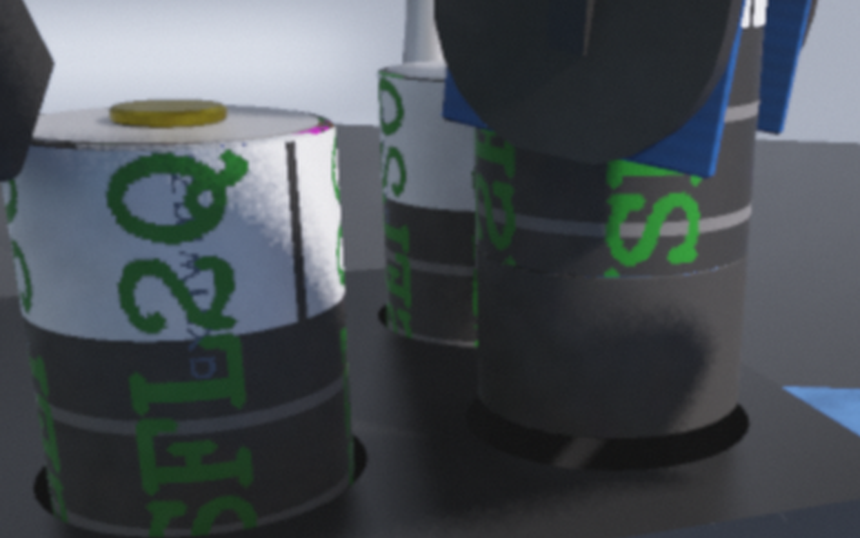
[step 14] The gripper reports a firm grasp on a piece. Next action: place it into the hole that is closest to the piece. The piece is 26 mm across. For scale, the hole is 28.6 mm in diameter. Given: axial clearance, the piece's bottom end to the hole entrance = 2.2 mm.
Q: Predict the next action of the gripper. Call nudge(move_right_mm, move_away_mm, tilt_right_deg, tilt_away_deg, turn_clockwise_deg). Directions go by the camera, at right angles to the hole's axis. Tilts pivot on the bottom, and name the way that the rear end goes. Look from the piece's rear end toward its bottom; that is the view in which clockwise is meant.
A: nudge(0.0, -0.1, 0, 0, 0)
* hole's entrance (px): [607, 414]
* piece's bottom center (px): [607, 393]
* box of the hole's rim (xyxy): [466, 369, 748, 470]
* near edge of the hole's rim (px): [606, 470]
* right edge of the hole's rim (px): [749, 418]
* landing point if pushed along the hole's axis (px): [607, 414]
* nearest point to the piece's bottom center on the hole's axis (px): [608, 393]
